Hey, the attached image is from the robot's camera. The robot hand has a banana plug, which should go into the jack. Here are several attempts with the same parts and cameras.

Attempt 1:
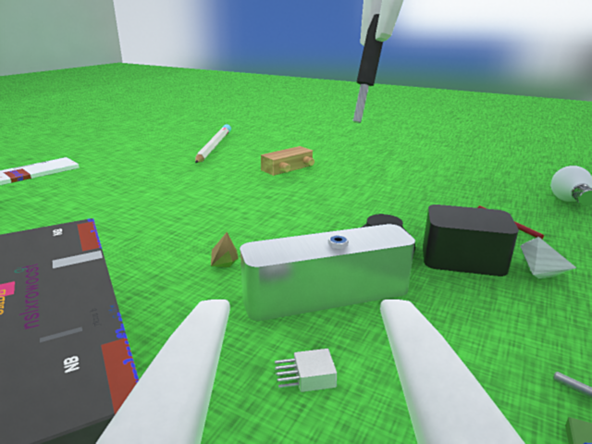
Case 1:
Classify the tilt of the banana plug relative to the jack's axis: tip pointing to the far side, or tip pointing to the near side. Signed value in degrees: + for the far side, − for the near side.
-19.3
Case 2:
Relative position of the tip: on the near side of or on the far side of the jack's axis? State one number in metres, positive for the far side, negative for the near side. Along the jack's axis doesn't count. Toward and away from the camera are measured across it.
0.0017

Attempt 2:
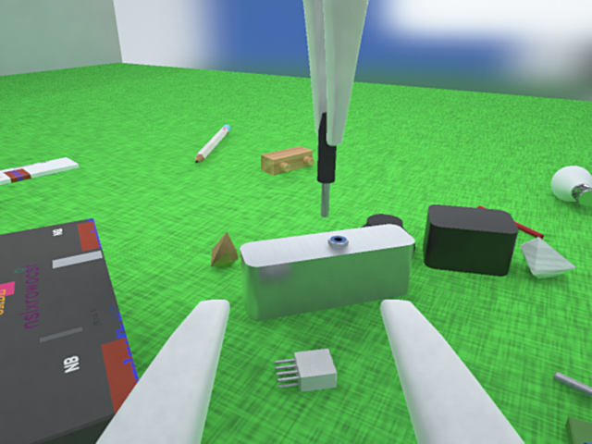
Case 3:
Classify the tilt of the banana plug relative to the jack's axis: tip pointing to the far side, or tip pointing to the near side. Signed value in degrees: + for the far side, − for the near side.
0.0
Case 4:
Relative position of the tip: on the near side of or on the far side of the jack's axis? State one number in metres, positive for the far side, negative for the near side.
-0.0164

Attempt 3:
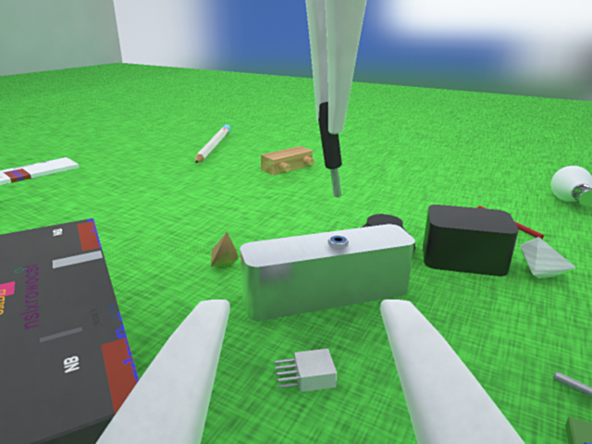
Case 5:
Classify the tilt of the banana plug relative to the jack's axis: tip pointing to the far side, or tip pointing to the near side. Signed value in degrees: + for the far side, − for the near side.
11.8
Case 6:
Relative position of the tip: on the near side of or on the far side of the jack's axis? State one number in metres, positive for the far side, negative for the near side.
-0.0006

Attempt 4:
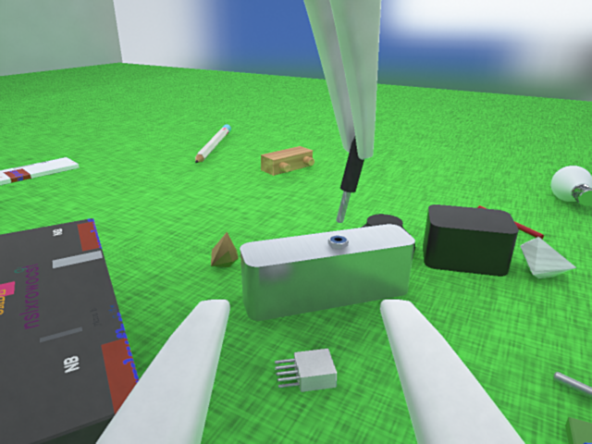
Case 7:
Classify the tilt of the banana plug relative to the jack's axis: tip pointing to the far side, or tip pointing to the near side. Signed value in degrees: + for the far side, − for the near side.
-3.1
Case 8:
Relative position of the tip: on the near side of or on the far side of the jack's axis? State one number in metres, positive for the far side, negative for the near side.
0.0016

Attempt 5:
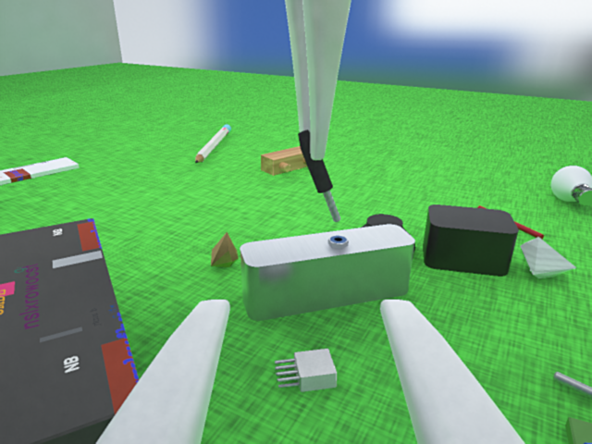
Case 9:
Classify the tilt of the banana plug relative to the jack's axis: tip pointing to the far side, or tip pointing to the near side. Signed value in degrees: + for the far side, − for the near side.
-0.2
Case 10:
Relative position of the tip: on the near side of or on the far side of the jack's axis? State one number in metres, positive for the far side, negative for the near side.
-0.0027

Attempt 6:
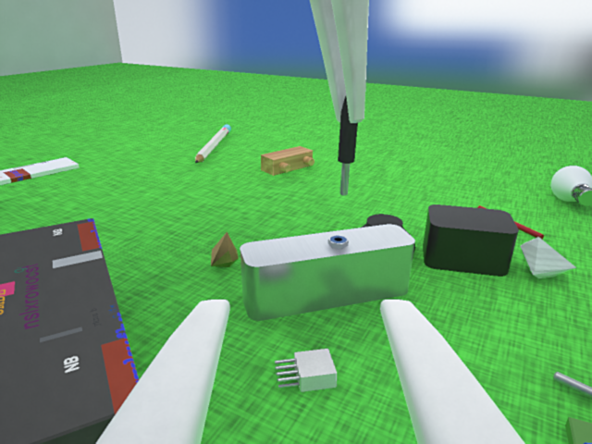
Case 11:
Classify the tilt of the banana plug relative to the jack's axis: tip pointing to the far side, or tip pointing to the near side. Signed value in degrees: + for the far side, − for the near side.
2.3
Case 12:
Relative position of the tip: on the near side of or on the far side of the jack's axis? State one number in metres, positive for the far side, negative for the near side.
0.0006

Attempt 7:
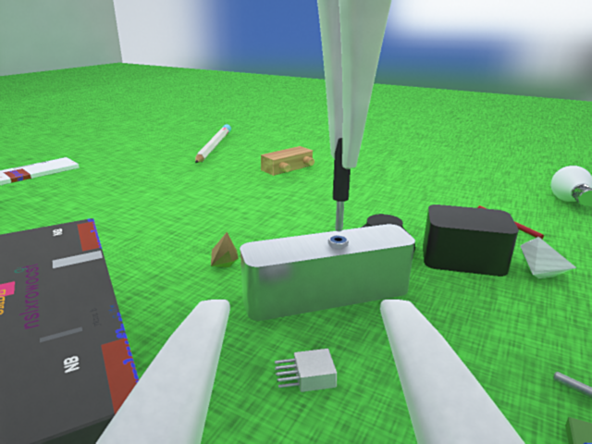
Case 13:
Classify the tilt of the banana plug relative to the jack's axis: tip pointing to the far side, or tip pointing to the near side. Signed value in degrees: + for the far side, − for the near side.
0.0
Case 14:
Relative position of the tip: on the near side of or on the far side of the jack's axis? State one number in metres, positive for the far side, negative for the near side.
0.0000

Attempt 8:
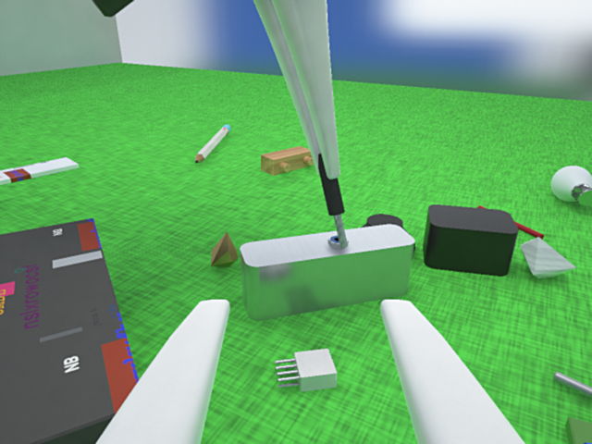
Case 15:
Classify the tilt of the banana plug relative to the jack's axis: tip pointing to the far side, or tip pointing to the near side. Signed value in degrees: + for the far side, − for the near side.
-9.5
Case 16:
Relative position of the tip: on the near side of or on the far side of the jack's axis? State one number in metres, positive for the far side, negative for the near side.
-0.0088
